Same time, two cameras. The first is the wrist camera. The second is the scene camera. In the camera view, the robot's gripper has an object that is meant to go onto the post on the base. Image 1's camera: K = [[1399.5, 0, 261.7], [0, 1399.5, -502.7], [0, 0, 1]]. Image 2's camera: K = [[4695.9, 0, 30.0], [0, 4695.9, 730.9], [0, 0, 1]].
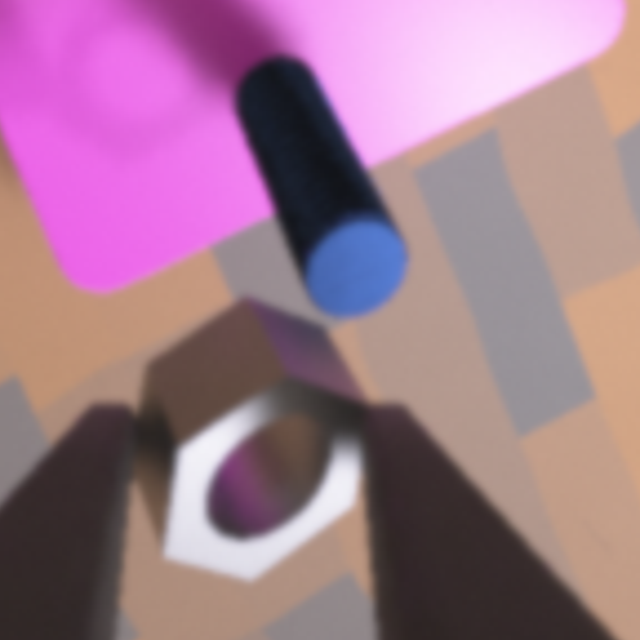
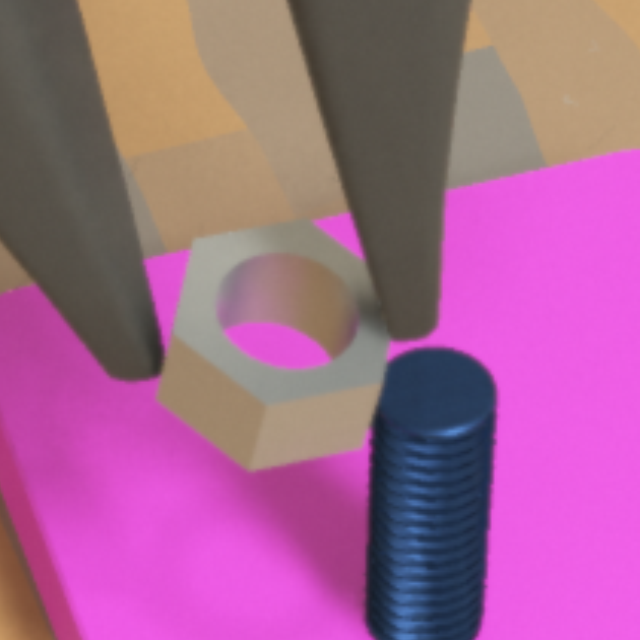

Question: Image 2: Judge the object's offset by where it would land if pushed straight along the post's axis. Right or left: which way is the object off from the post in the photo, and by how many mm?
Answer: Left, 12.8 mm

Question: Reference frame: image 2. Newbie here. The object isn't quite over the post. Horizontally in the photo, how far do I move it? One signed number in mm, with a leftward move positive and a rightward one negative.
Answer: -12.8 mm

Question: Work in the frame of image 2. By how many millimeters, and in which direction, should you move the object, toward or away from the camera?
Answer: 4.6 mm away from the camera

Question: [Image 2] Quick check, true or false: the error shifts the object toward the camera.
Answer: True

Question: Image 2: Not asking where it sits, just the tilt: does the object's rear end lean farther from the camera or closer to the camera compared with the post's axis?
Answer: Closer

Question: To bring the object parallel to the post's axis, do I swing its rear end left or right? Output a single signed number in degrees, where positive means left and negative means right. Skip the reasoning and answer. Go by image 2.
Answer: 10

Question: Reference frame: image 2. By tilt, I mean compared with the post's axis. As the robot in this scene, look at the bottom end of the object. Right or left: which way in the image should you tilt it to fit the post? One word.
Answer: right
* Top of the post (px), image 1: [357, 270]
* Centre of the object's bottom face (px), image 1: [227, 390]
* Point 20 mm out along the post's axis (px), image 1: [441, 452]
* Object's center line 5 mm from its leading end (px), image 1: [251, 441]
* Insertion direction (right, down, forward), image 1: [-0.24, -0.14, 0.96]
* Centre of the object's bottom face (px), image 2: [268, 379]
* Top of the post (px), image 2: [435, 388]
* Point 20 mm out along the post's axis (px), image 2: [443, 202]
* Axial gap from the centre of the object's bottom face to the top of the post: 5.4 mm
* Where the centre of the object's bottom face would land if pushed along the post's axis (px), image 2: [267, 427]
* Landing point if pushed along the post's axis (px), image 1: [213, 343]

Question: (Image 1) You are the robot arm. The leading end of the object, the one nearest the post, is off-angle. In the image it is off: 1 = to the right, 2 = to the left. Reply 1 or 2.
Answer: 2

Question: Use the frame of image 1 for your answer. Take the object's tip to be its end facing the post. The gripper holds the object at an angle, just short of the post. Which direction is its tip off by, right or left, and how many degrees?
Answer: Left, 7 degrees

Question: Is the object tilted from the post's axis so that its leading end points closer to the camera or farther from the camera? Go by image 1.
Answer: Closer

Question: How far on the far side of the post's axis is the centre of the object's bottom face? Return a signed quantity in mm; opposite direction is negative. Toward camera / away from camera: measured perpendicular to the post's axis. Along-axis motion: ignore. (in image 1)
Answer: 0.2
